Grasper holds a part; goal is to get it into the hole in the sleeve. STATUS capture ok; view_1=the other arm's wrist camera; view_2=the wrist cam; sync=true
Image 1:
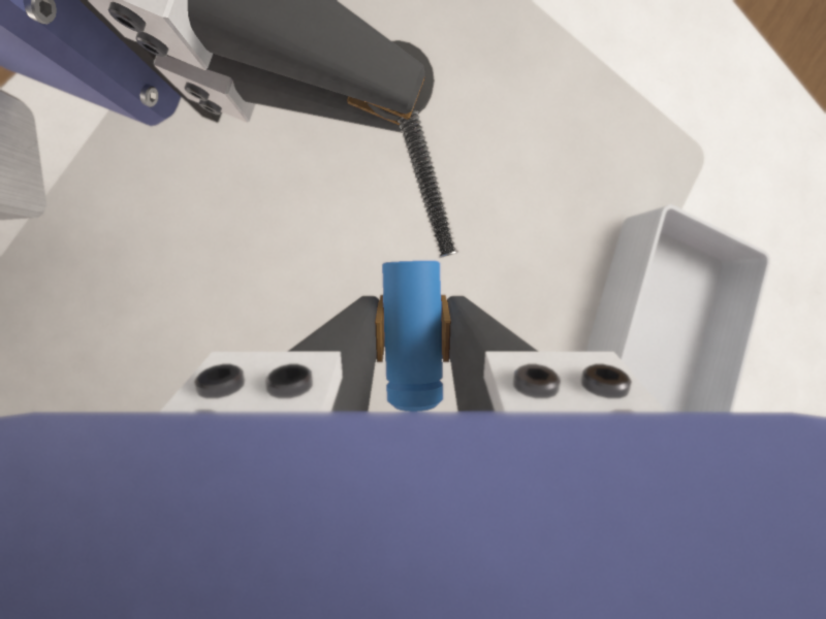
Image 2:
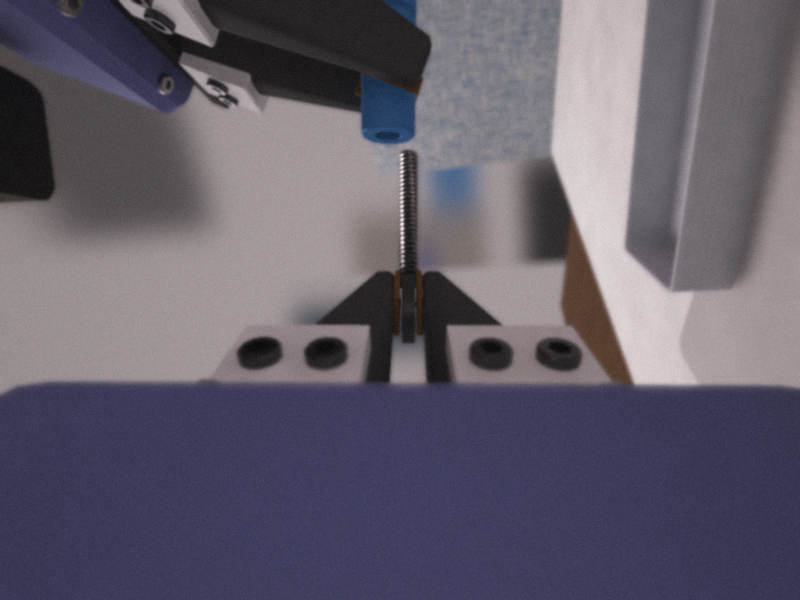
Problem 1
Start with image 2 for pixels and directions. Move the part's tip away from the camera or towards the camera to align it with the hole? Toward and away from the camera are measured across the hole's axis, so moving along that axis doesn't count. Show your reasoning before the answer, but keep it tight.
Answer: Image 2: leading end at (408, 154), hole at (388, 136)
Image 1: leading end at (449, 255), hole at (411, 261)
Let g be the gap along the axis, d the offset away from image 2's camera, and s the offset to the right in image 2
s ≈ 4.9 mm
In image 2 it looks 4.1 mm out along the axis: 0.95 g + 0.32 d - 0.01 s = 4.1
In image 1 it looks 8.6 mm across the axis (right is positive): 1.0 d - 0.05 s = 8.6
Solving: g = 1.4 mm, d = 8.8 mm
=> Towards
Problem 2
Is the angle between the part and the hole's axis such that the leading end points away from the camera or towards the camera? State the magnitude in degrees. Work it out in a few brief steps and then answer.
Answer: If it were straight, the part would be seen about 74° from end-on
It's seen about 58° from end-on
Its back end leans 74 - 58 = 16° towards the camera, so its leading end points away from the camera
=> 16 degrees away
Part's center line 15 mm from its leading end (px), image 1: (429, 190)
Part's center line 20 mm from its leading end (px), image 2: (408, 229)
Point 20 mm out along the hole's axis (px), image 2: (387, 223)
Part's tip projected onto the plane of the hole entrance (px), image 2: (408, 148)
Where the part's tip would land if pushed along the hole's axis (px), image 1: (449, 261)
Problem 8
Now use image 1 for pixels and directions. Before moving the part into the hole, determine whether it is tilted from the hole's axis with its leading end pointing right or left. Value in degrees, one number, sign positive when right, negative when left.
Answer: 15
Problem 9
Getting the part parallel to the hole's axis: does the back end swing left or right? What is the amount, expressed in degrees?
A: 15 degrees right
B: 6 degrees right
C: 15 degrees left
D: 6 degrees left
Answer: A
